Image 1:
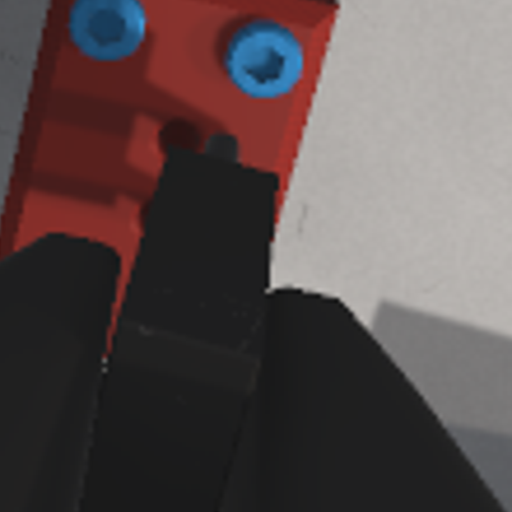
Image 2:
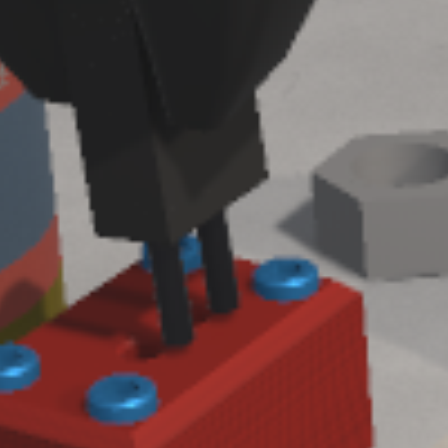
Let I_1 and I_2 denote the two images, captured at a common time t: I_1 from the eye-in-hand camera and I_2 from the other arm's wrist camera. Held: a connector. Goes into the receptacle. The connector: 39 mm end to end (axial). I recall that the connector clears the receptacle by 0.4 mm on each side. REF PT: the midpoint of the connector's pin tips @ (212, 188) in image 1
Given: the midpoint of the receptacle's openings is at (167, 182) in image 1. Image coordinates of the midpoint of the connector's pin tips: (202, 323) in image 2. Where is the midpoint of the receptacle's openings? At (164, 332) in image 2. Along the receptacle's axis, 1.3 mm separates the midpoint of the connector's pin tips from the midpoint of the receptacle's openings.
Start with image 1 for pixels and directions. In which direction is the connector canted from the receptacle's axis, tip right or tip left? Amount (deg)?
4 degrees right

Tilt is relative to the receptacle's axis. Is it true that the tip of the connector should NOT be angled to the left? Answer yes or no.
no

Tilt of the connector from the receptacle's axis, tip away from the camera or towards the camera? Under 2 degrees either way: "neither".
neither

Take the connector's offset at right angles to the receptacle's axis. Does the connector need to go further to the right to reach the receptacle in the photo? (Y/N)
N

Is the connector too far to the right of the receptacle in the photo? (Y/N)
Y

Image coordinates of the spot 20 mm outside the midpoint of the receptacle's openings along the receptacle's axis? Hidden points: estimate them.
(156, 296)

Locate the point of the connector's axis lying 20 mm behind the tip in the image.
(189, 301)

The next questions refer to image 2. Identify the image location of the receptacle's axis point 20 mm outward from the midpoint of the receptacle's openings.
(146, 145)

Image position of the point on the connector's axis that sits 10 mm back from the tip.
(186, 229)

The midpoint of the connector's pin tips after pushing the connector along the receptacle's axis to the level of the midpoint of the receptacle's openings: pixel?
(203, 335)

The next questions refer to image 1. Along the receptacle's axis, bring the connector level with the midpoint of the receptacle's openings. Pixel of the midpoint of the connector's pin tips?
(212, 182)
